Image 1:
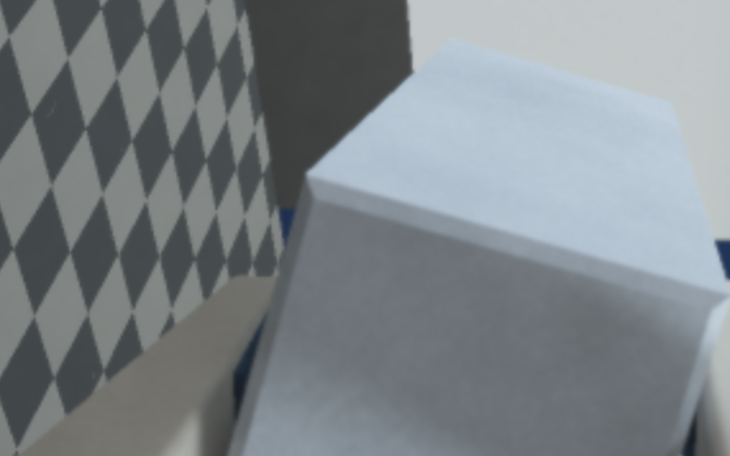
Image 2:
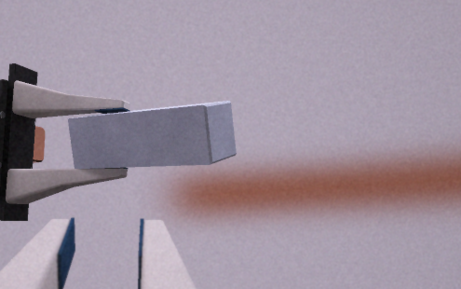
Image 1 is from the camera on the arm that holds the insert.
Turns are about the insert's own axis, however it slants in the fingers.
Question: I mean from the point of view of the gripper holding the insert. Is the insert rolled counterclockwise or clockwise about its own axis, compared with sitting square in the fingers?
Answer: clockwise
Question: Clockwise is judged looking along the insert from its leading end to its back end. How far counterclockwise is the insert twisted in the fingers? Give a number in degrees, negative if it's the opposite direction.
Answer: 16
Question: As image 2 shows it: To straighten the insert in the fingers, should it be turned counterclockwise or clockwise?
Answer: clockwise
